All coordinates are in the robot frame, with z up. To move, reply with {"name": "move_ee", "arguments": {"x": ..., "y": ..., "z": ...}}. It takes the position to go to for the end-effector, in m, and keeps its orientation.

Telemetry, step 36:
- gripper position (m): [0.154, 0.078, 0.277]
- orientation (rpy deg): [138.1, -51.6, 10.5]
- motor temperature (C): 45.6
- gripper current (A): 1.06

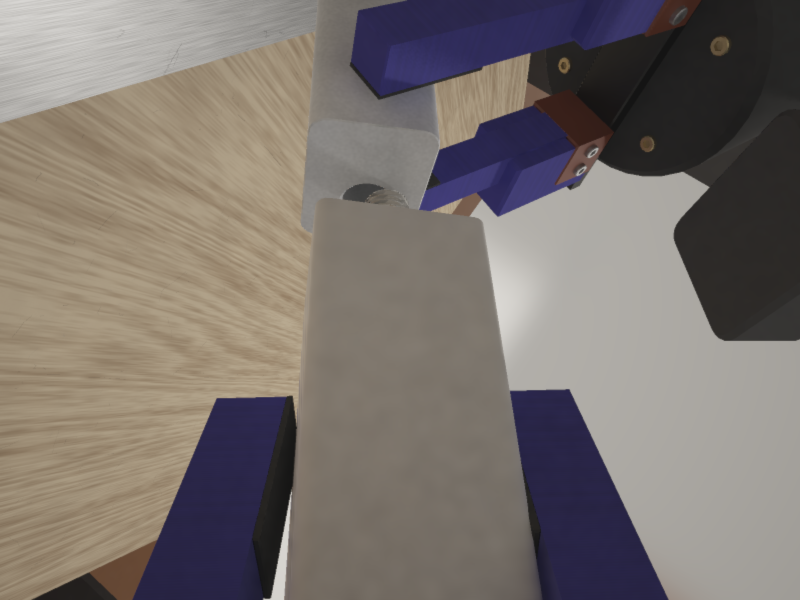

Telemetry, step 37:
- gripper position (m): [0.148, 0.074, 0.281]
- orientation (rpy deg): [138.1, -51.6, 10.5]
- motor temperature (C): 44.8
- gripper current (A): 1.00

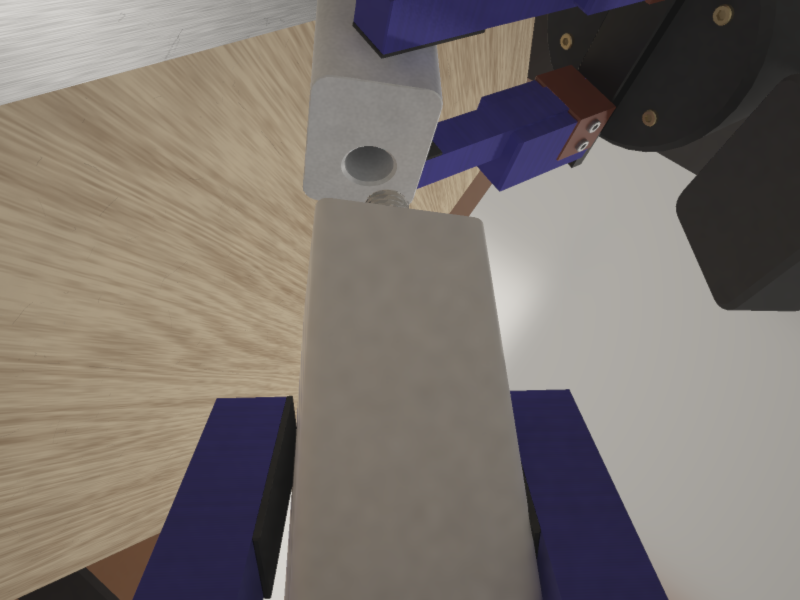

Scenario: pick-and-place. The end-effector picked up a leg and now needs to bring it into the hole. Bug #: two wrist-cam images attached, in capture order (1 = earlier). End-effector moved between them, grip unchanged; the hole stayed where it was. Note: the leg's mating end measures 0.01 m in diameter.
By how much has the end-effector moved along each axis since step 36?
[-0.006, -0.004, 0.004]
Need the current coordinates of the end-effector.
[0.148, 0.074, 0.281]
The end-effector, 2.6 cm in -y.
{"name": "move_ee", "arguments": {"x": 0.148, "y": 0.048, "z": 0.281}}
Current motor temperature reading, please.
44.8 C
